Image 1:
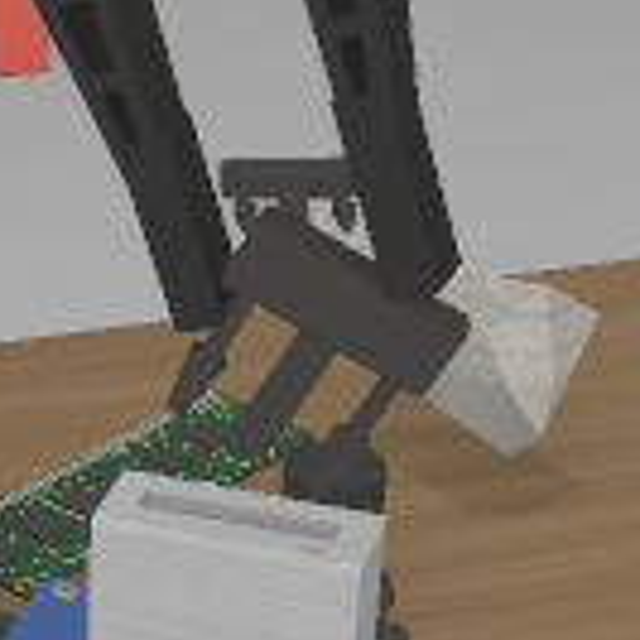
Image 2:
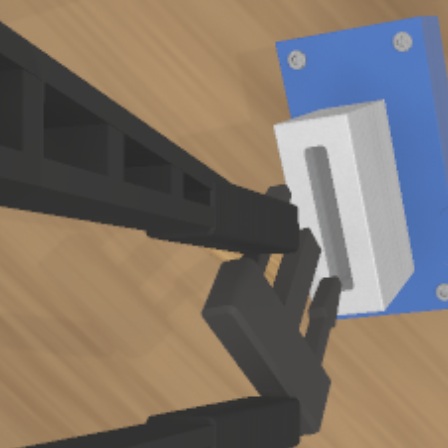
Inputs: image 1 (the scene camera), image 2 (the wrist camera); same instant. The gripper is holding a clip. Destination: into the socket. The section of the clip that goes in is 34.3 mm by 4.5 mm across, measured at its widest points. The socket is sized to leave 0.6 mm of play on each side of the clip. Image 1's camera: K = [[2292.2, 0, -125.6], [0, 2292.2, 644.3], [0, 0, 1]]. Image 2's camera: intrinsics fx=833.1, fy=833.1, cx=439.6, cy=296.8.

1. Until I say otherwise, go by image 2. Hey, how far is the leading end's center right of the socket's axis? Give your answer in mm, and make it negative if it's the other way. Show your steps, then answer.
Leading end at (306, 239), socket at (329, 220)
Gap along the axis ≈ 14.2 mm
Pushed straight in, it lands at (326, 224)
Its miss has a component of 2.8 px left
Scale that way ≈ 4.01 px/mm
Offset = 2.8 / 4.01 = 0.7 mm
Final answer: -0.7
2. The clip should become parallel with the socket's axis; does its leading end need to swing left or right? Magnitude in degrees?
Right, 4°
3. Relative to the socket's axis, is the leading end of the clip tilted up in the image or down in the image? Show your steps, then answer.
Leading end at (306, 239)
30 mm back along its center line: (276, 338)
If it were straight, that would be at (253, 278)
The difference has a component of 64.7 px down in the image
At about 4.87 px/mm, that's 64.7 / 4.87 = 13.3 mm
Its rear end leans asin(13.3 / 30) = 26° that way, so its leading end points up in the image
Final answer: Up
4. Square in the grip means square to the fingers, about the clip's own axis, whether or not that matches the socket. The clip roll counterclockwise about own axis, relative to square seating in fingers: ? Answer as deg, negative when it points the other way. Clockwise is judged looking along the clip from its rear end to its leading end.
12
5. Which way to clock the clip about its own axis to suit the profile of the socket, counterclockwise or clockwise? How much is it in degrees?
Clockwise, 5°
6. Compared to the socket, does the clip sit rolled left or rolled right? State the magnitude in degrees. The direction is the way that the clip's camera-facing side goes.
Left, 5°
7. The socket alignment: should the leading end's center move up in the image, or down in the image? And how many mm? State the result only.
Up, 0.9 mm
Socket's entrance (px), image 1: (238, 515)
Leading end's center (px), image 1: (245, 447)
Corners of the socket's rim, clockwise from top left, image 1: (146, 490), (342, 526), (334, 542), (136, 505)
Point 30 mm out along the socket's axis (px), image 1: (247, 361)
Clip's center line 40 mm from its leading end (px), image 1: (367, 269)
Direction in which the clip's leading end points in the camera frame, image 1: [-0.38, 0.65, 0.66]
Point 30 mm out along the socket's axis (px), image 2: (284, 254)
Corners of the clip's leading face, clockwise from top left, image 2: (267, 187), (286, 183), (342, 285), (325, 288)
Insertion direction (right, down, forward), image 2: [0.19, -0.32, 0.93]
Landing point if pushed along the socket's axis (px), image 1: (241, 518)
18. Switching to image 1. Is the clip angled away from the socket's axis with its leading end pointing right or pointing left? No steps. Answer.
Left
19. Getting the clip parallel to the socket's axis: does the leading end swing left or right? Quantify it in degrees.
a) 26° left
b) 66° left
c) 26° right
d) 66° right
c
